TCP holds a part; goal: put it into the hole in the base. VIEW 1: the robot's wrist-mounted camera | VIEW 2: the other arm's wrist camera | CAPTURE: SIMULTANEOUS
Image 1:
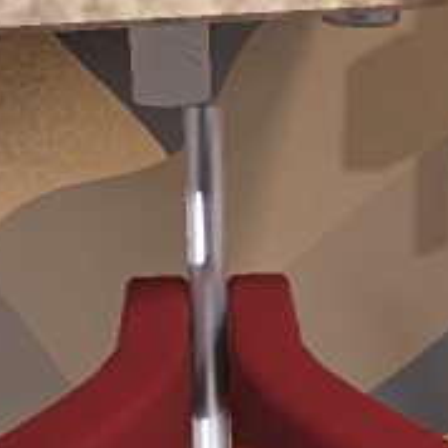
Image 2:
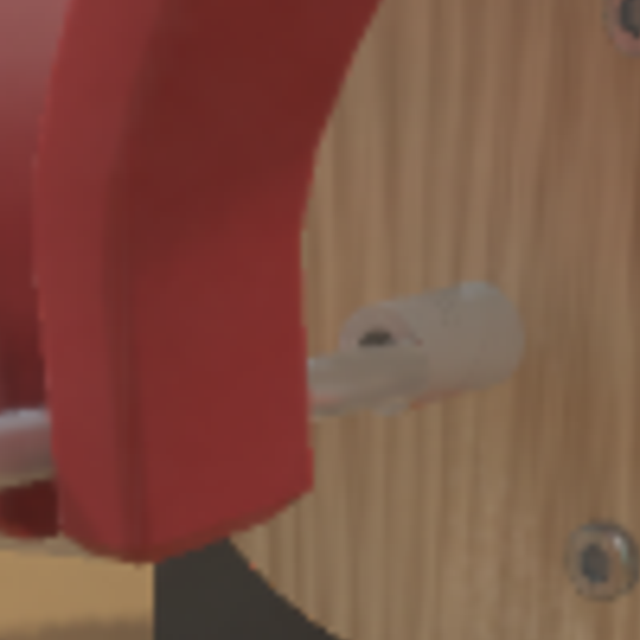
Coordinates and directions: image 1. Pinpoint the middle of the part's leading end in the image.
[202, 98]
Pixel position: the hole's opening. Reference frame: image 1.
[171, 98]
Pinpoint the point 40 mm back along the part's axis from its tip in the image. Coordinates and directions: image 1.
[211, 429]
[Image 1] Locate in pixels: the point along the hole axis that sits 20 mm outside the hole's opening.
[178, 272]
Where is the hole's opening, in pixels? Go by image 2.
[379, 360]
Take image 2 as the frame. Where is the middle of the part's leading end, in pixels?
[412, 369]
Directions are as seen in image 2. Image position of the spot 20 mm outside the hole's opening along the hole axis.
[193, 408]
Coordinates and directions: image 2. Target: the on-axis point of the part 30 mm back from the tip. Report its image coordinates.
[119, 427]
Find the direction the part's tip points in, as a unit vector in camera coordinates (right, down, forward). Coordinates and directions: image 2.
[0.59, -0.23, 0.77]
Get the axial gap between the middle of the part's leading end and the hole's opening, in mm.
0.2 mm
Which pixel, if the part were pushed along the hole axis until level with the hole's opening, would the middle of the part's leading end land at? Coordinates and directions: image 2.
[414, 369]
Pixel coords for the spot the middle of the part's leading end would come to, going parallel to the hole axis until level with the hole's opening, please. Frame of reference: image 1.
[202, 96]
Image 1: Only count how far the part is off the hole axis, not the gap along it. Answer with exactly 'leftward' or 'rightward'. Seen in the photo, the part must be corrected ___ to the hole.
leftward
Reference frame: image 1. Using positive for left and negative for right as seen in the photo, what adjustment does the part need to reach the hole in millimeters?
+3.3 mm
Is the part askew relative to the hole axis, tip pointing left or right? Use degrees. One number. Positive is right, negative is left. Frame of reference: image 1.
0.0
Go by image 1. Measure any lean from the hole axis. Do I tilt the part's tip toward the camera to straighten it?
Yes.
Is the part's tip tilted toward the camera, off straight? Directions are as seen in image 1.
No.
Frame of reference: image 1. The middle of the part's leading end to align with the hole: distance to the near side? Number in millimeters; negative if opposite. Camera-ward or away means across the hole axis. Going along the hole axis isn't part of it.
+0.2
